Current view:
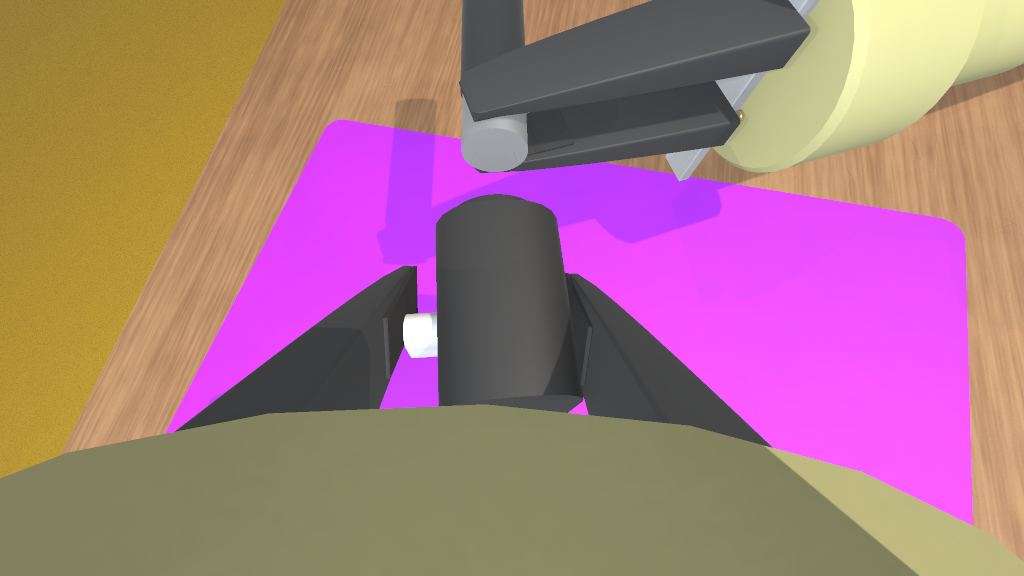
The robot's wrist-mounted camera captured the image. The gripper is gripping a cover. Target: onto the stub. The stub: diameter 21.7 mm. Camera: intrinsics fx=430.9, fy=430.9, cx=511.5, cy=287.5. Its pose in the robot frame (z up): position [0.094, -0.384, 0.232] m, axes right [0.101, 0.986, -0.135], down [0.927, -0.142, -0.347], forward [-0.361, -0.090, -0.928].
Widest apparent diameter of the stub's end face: 66 px
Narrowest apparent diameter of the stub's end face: 43 px
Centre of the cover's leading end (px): (493, 221)
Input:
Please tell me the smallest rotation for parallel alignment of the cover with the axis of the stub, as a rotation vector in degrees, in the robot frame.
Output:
[0, 2, -4]
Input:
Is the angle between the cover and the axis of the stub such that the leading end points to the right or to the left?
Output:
Left
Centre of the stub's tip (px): (494, 151)
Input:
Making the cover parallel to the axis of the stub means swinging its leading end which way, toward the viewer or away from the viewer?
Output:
Toward
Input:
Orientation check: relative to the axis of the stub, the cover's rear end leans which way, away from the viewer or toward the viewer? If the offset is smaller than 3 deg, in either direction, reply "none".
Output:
none
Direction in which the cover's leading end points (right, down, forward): [-0.09, -0.91, 0.40]
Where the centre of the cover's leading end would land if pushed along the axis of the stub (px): (493, 167)
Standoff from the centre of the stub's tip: 21.0 mm
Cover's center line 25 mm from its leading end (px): (499, 291)
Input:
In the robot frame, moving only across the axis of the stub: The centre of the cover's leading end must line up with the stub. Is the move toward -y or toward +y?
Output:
+y
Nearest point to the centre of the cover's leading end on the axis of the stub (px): (495, 207)
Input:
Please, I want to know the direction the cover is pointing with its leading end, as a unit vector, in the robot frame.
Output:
[-1.00, 0.01, -0.04]
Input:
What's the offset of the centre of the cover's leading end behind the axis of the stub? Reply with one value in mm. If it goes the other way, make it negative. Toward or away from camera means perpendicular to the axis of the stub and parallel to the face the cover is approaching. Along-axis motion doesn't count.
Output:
8.3
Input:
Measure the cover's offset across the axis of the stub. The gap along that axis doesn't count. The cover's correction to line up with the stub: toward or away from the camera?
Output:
Toward
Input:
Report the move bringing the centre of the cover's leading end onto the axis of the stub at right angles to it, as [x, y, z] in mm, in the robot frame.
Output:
[0.1, 2.0, 8.1]
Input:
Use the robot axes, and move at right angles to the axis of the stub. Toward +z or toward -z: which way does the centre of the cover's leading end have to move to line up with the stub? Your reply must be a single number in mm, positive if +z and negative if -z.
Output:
8.1
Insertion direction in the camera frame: [-0.03, -0.93, 0.36]
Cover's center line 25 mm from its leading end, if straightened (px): (494, 292)
